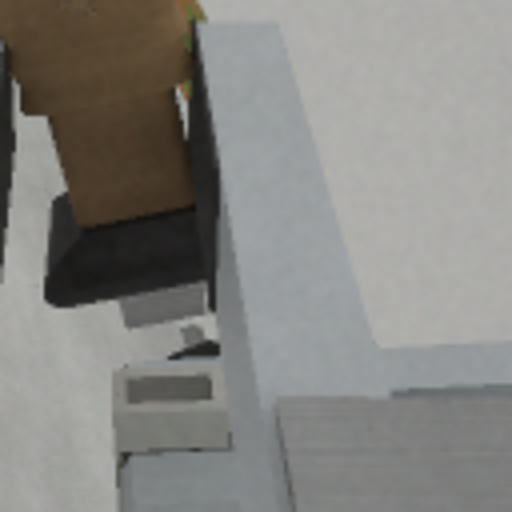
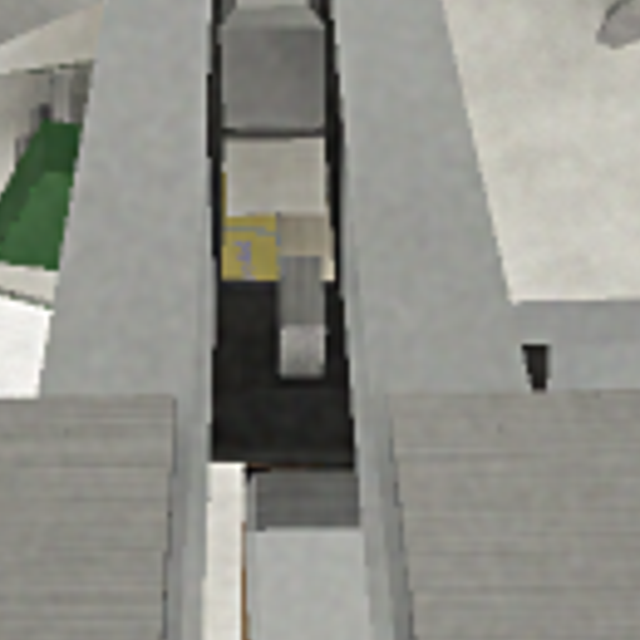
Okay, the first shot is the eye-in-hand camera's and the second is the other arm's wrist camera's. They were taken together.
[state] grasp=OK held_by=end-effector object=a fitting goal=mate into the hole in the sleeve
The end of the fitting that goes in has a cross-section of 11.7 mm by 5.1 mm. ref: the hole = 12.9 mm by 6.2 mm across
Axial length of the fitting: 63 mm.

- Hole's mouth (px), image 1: [168, 388]
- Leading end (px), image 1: [166, 313]
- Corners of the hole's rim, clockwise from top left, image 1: [125, 377], [210, 374], [213, 400], [126, 403]
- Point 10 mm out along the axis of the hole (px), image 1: [166, 334]
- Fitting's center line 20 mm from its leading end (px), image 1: [134, 192]
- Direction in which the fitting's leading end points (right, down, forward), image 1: [0.26, 0.89, 0.39]
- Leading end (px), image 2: [302, 289]
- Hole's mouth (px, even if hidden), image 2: [275, 173]
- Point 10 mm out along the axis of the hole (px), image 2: [277, 248]
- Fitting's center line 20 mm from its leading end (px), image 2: [295, 404]
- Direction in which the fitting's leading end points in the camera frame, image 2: [-0.01, -0.78, -0.62]
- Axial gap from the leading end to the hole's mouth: 1.58 cm
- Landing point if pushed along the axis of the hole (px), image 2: [300, 173]
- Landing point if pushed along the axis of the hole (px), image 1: [169, 400]
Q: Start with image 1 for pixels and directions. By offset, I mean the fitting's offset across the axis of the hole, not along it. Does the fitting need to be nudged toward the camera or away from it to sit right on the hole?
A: Away from it
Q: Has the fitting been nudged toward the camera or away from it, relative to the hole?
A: Toward it
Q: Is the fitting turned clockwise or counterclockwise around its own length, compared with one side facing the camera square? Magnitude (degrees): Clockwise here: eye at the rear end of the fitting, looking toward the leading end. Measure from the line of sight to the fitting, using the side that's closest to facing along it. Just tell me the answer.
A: 6 deg clockwise
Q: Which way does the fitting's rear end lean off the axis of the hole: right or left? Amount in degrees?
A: 10 deg left
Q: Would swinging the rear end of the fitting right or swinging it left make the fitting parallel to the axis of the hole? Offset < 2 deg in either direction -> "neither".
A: Right
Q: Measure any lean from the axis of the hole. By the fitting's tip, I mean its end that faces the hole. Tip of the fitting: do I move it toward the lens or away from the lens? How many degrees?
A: Away from the lens, 3°
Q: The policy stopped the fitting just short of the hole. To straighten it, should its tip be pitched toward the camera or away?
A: Its tip should be pitched away from the camera.
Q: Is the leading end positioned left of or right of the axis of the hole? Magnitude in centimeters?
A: 0.00 cm
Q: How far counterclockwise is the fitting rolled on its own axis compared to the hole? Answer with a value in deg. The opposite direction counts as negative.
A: 0
